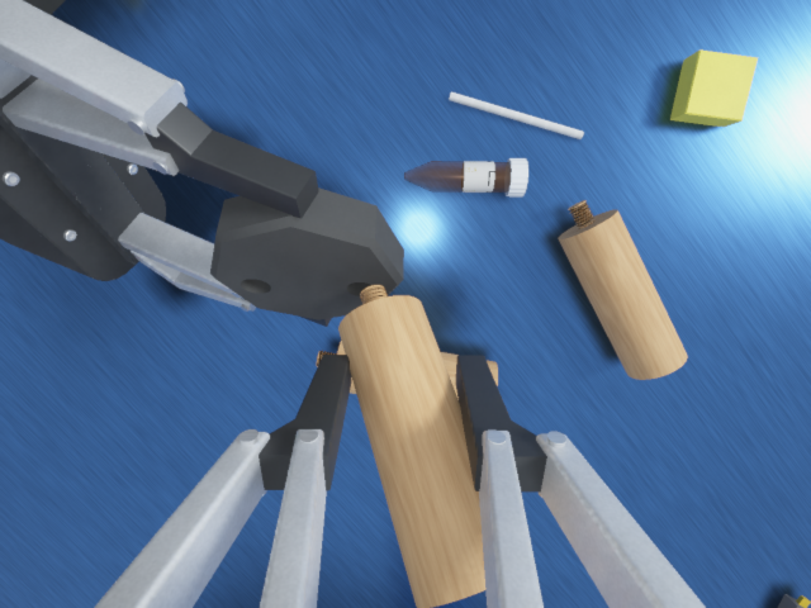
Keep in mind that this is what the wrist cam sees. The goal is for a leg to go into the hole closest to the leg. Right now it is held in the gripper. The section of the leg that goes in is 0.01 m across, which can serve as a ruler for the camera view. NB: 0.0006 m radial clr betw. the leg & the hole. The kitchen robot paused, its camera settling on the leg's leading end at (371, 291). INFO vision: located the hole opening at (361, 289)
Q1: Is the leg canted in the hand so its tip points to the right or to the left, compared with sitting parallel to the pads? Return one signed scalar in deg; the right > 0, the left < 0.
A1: -18
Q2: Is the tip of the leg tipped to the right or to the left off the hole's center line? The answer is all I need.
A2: left
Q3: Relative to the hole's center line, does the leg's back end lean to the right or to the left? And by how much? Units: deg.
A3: right, 18°
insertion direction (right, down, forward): [0.01, -0.89, 0.46]
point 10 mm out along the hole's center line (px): (359, 312)
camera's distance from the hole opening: 17.0 cm
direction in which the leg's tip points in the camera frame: [-0.31, -0.85, 0.43]
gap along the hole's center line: 1.6 mm
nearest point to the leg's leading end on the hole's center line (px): (360, 293)
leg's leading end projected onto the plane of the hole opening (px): (372, 287)
